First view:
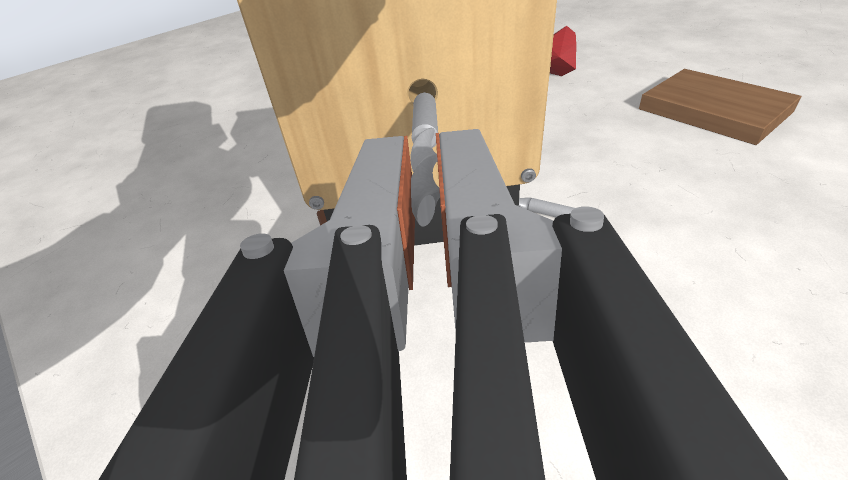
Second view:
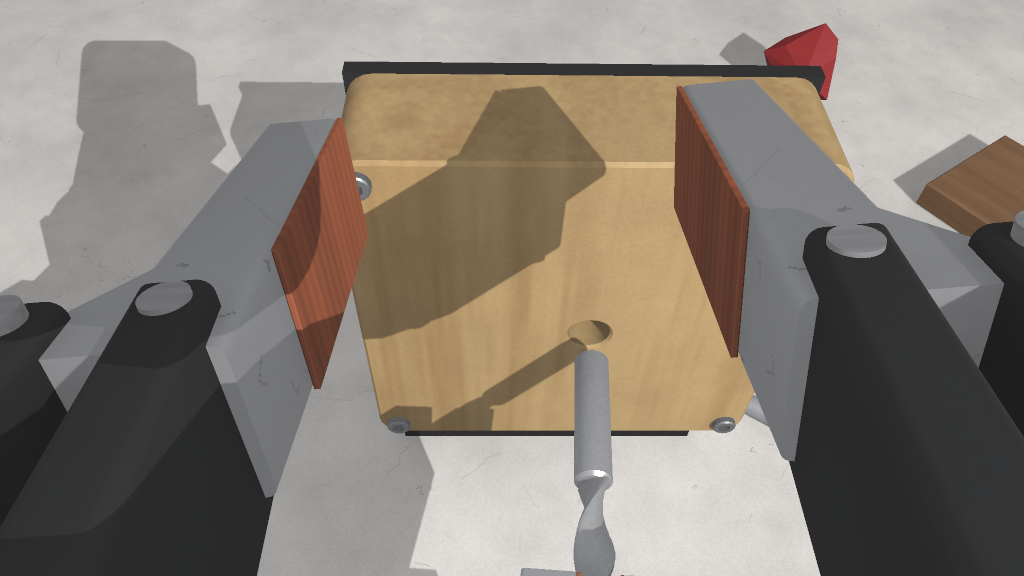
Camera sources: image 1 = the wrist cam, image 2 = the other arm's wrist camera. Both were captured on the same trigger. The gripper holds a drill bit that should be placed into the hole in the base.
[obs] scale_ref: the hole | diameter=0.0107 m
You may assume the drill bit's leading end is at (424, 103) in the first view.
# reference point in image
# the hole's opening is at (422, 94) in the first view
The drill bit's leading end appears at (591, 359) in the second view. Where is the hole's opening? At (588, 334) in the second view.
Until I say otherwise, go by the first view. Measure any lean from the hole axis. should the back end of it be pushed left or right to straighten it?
right
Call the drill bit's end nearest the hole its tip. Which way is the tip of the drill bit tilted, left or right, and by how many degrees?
Right, 3 degrees
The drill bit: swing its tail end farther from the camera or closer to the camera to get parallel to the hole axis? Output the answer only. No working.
Farther
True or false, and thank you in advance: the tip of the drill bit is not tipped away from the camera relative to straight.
False
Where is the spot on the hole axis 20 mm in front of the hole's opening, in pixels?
(427, 117)
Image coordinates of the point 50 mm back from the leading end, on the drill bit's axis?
(425, 156)
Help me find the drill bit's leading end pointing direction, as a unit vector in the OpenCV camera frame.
[0.00, -0.55, 0.83]
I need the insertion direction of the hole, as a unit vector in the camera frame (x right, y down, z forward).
[-0.09, -0.66, 0.75]
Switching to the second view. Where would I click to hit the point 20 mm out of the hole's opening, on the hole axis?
(595, 403)
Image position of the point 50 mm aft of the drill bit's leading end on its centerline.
(594, 544)
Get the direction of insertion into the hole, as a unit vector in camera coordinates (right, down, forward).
[-0.01, -0.77, 0.64]
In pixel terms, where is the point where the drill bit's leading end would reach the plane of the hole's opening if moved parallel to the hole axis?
(589, 335)
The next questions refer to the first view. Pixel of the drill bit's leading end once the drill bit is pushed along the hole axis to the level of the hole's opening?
(422, 95)
